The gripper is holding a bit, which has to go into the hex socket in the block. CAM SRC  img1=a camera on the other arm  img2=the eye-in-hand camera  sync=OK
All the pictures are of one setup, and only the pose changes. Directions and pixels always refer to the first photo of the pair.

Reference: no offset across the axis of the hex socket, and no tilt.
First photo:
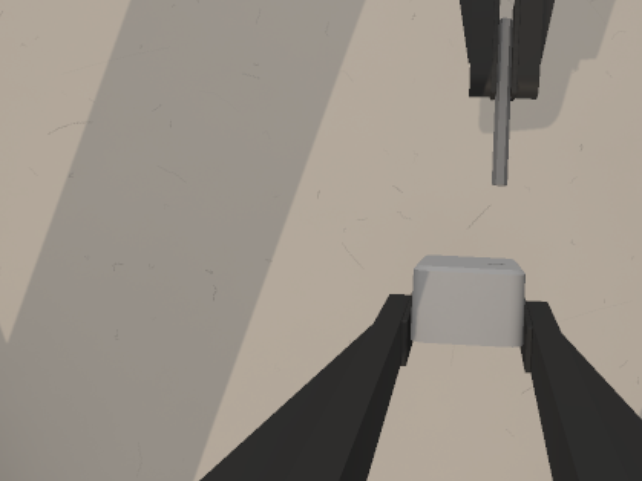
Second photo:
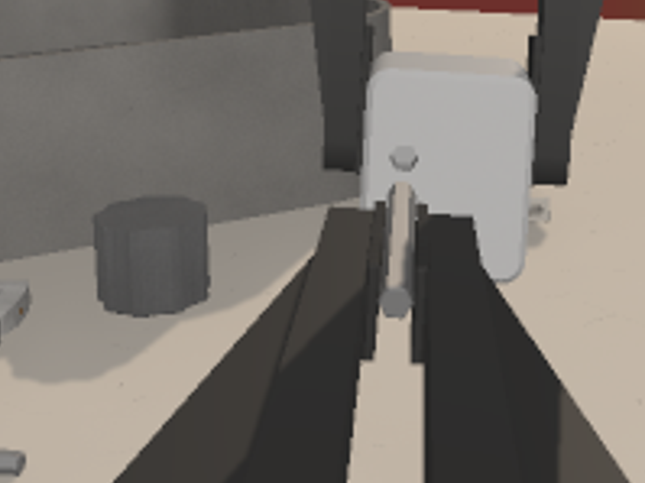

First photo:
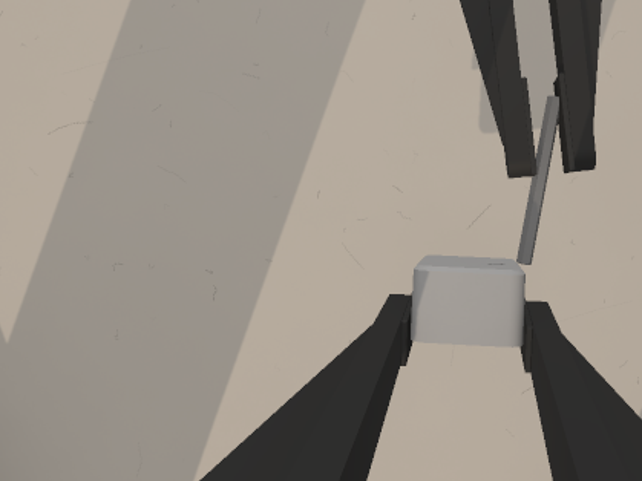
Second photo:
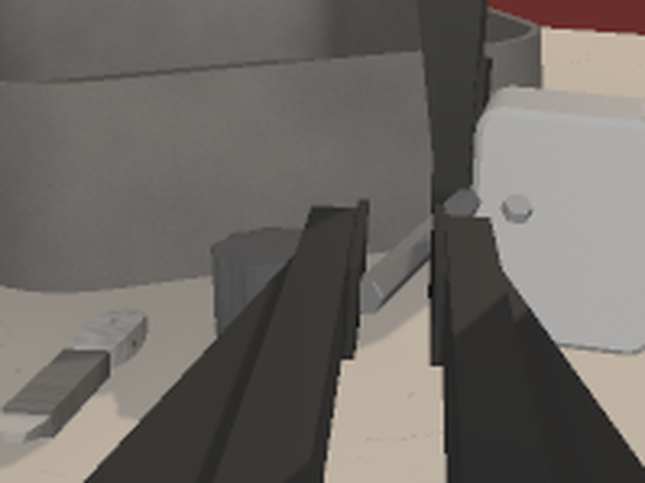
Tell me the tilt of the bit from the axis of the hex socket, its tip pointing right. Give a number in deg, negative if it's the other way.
-9
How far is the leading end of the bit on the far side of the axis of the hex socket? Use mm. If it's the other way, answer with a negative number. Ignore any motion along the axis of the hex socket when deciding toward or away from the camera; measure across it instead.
0.0
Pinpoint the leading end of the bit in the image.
[523, 263]
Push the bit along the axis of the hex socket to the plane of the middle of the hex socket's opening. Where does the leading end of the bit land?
[523, 265]
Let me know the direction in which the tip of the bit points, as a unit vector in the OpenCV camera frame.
[-0.19, 0.98, -0.05]

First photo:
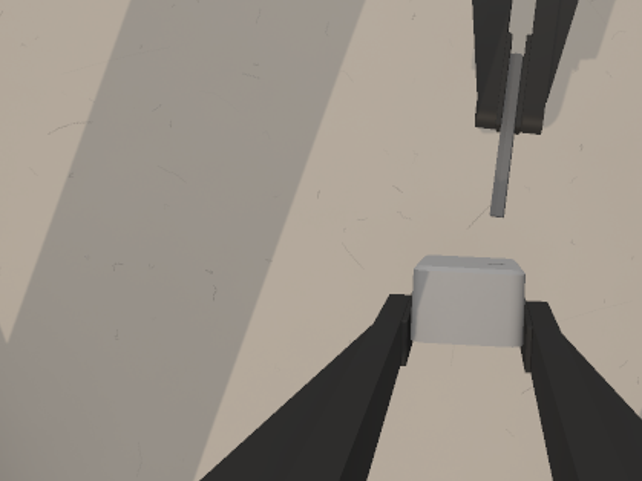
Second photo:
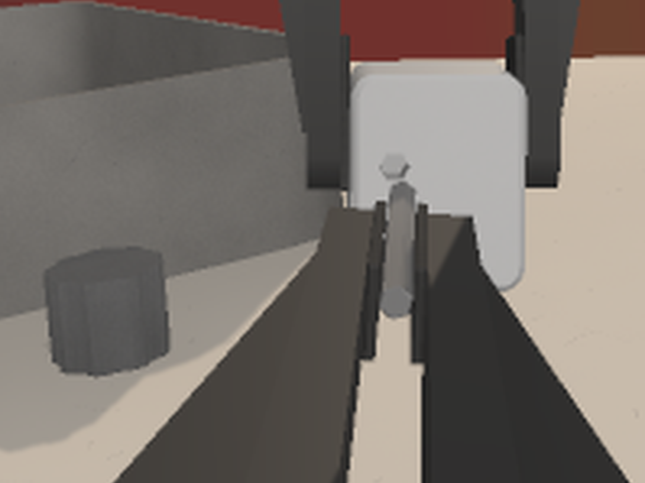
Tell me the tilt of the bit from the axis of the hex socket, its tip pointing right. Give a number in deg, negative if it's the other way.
-5
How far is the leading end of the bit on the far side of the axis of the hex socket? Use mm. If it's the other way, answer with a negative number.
1.2
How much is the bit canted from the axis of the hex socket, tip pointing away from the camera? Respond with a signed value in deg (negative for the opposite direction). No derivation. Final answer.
-3
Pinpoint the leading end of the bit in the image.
[496, 217]
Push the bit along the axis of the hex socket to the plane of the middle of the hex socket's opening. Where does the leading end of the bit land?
[494, 263]
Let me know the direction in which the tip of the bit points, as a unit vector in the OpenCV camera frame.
[-0.13, 0.98, -0.12]

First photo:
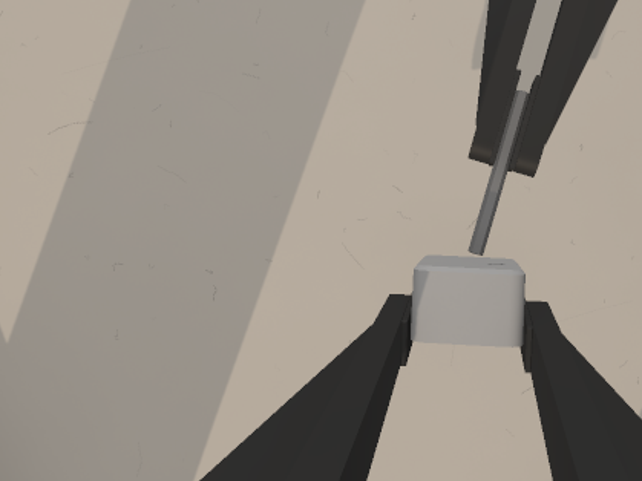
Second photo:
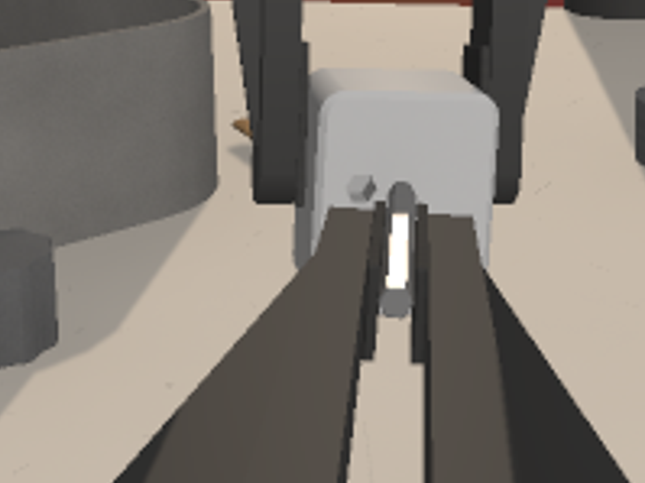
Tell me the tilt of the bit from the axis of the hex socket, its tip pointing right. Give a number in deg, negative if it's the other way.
-14
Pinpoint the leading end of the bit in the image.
[475, 253]
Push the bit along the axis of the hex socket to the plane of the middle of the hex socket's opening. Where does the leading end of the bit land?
[474, 263]
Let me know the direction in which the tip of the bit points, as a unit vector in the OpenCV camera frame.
[-0.28, 0.96, -0.05]

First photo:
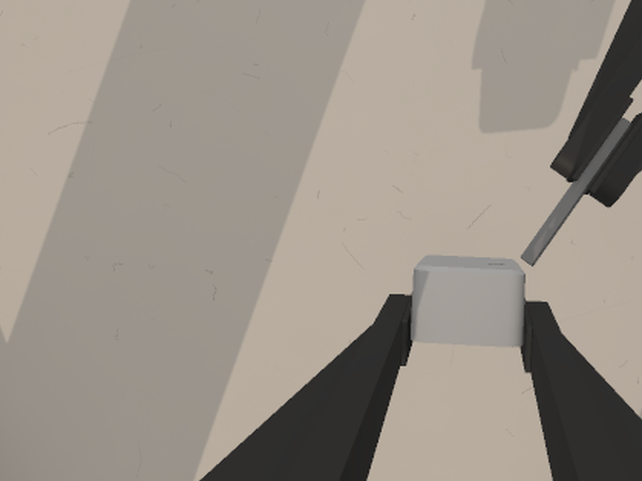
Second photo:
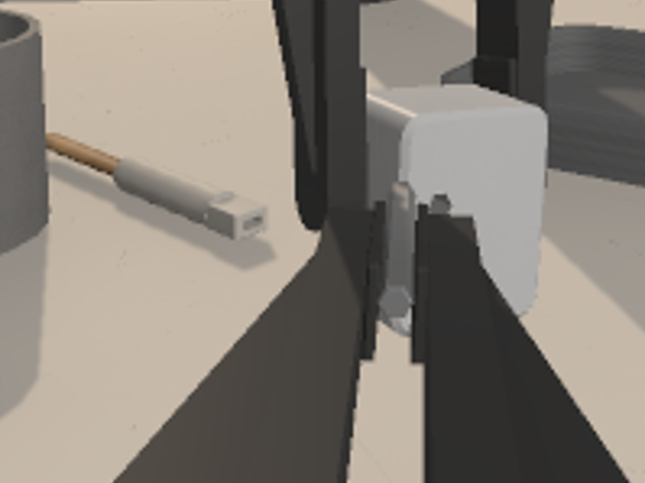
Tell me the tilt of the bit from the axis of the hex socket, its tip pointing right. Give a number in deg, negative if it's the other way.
-33
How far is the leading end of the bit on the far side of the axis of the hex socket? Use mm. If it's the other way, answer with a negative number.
-2.4
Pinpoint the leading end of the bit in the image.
[526, 262]
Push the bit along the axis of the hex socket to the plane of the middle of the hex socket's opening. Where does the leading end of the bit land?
[526, 266]
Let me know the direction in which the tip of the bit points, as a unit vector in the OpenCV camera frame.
[-0.58, 0.81, -0.03]
